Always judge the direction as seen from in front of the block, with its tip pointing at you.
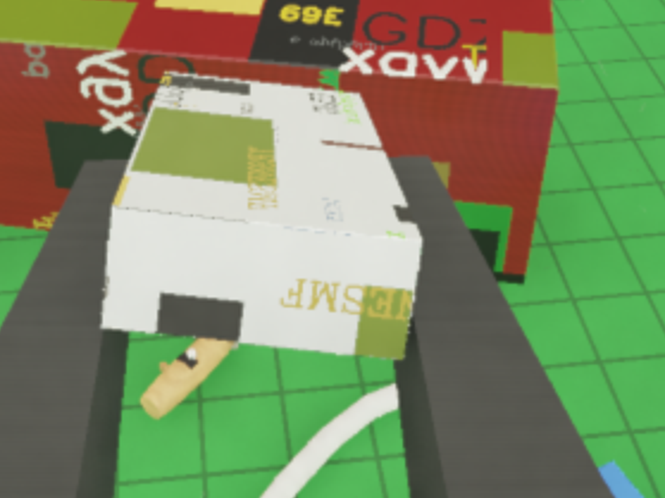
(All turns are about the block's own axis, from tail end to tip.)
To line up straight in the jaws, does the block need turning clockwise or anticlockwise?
Clockwise
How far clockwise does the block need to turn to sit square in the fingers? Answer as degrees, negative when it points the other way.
7.4
